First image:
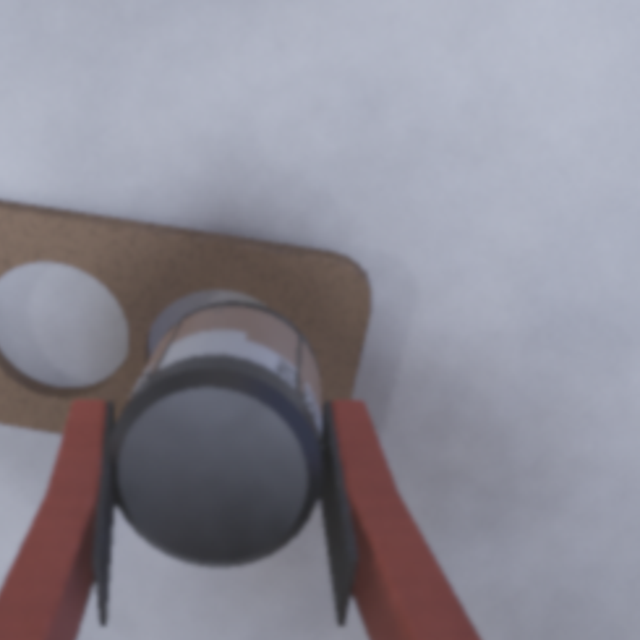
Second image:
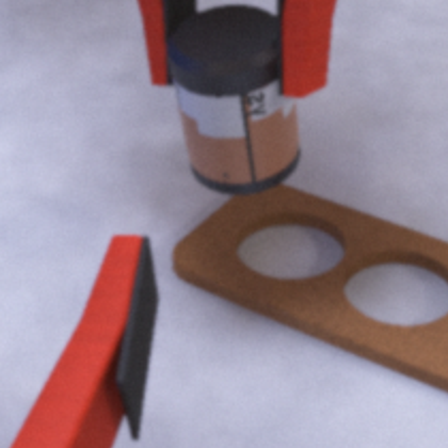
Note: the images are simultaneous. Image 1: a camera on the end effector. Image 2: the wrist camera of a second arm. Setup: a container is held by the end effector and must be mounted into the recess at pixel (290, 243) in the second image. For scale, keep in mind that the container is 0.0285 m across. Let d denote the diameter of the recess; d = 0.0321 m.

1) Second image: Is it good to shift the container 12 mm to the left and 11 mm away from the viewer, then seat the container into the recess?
No. That move goes the wrong way. Tilt the container's tail end 5° to the right and 10° away from the viewer, pivoting on its leading end. Shift the container 12 mm to the right and 11 mm away from the viewer. Then guide it straight in.

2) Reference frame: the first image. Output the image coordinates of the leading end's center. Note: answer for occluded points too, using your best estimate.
(235, 379)

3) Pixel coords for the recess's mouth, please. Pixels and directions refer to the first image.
(220, 360)

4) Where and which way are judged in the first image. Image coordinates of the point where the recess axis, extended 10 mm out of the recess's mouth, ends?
(214, 383)

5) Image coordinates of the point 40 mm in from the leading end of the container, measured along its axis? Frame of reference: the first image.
(211, 476)

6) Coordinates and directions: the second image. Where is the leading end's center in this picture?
(246, 162)

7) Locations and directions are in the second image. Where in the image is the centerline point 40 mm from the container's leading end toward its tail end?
(226, 33)

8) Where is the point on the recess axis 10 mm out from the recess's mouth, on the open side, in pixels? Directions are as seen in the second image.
(291, 215)

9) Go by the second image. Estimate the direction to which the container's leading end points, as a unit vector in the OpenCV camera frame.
[0.07, 0.72, 0.69]

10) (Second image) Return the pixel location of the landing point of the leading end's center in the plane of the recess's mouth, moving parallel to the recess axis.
(248, 267)

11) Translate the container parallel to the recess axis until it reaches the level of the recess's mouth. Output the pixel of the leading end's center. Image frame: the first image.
(251, 296)

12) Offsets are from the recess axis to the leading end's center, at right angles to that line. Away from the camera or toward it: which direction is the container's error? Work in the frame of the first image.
Toward the camera.

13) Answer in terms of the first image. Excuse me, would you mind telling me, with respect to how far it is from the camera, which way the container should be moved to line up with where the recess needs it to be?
Farther from the camera
